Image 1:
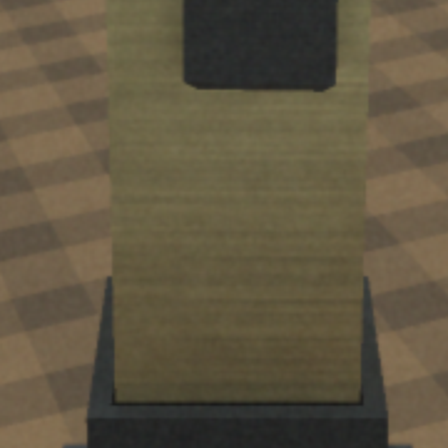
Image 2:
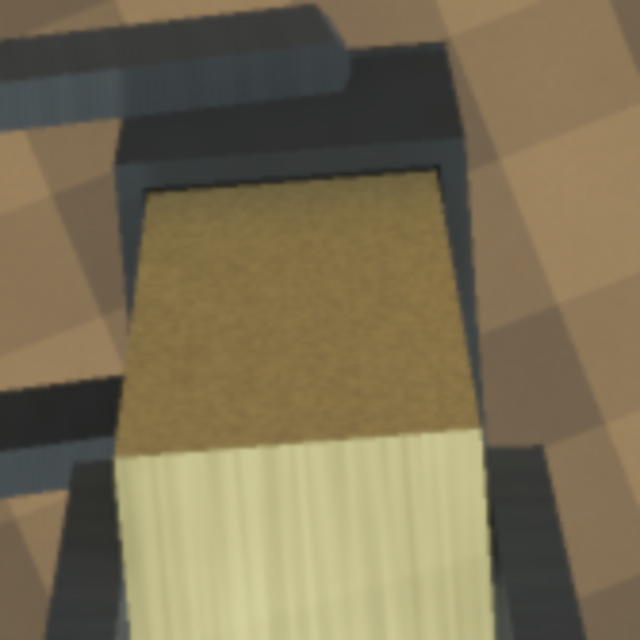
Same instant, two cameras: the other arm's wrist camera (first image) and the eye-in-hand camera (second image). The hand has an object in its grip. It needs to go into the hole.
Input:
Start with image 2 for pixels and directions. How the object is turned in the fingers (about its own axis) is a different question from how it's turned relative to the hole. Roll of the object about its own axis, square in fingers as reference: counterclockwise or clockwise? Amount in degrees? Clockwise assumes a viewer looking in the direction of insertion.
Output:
Counterclockwise, 3°
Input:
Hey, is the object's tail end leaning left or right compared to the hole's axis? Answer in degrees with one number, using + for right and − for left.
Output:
0
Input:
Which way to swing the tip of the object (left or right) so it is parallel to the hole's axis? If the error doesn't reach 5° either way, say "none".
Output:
none
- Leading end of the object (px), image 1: [237, 340]
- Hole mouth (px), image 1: [237, 342]
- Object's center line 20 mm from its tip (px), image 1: [237, 123]
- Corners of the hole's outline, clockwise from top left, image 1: [125, 286], [349, 286], [364, 405], [111, 405]
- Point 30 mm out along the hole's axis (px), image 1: [237, 9]
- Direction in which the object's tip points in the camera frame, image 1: [0.00, 0.94, 0.33]
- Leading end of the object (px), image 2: [302, 318]
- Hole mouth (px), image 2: [302, 317]
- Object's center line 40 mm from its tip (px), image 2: [311, 598]
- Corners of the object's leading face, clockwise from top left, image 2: [147, 193], [436, 171], [454, 439], [172, 462]
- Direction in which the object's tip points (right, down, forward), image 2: [-0.04, -0.20, 0.98]
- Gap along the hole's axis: 0.2 mm
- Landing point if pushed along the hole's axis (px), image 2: [302, 317]
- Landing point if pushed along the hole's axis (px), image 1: [237, 342]
